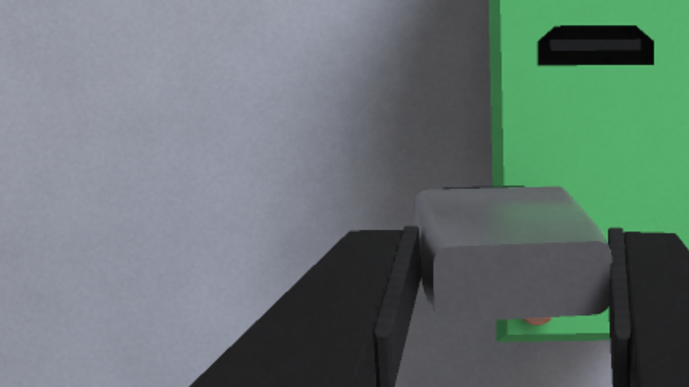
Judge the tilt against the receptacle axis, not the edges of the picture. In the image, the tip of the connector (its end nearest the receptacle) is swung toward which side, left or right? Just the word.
left

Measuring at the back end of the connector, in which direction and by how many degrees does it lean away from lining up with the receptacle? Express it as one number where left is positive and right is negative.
-10°

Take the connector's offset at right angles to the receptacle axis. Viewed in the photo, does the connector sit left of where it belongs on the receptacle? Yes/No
Yes

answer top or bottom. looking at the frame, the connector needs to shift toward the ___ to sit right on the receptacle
top

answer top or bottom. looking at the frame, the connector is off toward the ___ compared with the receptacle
bottom

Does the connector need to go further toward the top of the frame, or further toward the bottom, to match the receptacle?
Further toward the top
